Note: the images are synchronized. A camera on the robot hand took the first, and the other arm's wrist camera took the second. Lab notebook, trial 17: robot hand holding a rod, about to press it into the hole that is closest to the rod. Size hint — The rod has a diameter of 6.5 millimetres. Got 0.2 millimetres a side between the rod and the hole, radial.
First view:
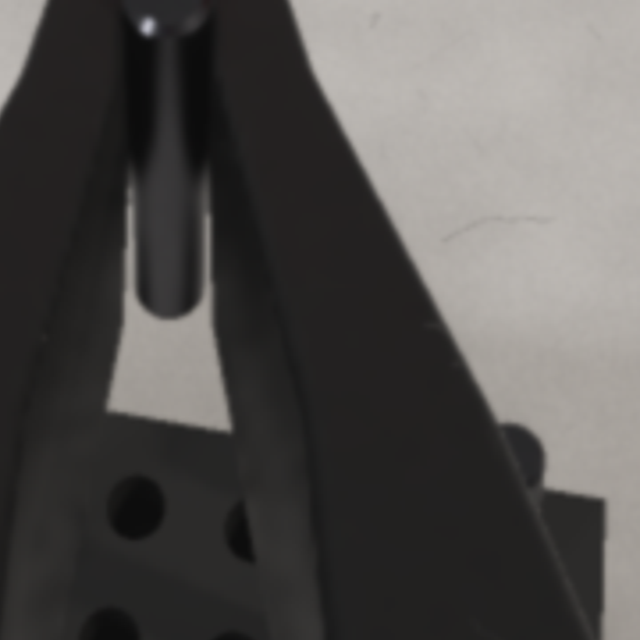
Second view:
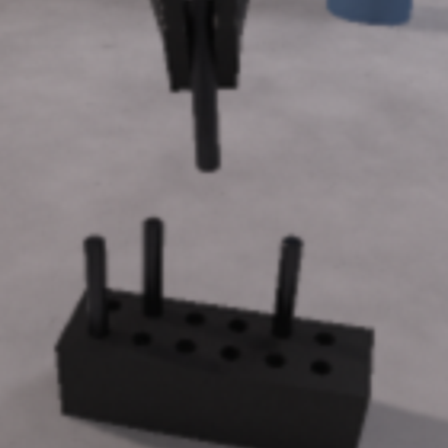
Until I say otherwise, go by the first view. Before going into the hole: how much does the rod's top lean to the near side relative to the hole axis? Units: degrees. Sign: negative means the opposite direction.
+1
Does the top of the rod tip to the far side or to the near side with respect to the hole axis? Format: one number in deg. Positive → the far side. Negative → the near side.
-1
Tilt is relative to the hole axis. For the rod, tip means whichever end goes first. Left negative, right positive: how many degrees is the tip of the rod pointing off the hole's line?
-5°
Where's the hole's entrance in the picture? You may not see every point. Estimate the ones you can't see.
(254, 529)
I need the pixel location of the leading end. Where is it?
(169, 287)
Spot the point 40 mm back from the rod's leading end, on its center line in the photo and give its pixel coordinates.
(168, 47)
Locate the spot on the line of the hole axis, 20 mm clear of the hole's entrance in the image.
(243, 459)
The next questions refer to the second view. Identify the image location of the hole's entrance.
(185, 346)
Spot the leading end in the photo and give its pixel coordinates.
(208, 168)
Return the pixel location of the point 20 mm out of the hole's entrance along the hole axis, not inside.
(187, 292)
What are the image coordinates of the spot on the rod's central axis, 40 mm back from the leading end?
(199, 19)
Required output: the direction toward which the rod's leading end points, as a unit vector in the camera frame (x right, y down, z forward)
[0.09, 0.81, 0.58]
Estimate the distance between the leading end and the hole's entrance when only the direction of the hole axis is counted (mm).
60 mm
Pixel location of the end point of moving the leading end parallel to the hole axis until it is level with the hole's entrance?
(200, 346)
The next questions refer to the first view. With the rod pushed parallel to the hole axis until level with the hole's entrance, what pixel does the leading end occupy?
(215, 531)
